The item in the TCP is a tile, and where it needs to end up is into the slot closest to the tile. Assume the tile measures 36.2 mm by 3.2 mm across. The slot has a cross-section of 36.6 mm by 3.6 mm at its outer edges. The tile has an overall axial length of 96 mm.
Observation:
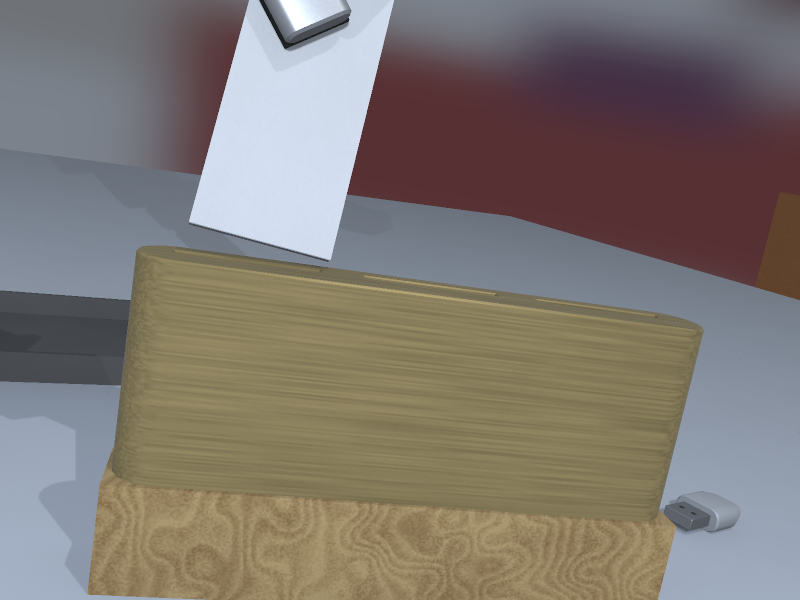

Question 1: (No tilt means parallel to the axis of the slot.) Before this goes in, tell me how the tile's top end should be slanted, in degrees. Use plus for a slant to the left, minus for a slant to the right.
+6°
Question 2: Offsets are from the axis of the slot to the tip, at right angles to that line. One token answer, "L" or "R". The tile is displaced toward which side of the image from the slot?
R
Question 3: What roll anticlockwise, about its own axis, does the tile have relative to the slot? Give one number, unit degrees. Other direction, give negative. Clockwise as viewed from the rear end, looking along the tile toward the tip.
0
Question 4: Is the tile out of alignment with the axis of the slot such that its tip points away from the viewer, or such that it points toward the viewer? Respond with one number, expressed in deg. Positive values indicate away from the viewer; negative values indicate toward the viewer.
-18
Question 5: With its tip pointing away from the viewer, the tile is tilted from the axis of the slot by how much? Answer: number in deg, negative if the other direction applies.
-18
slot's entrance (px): [248, 261]
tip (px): [260, 242]
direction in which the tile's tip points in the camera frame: [-0.22, 0.96, -0.14]
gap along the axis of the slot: 5.0 mm
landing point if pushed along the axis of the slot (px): [257, 262]
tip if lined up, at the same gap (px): [251, 241]
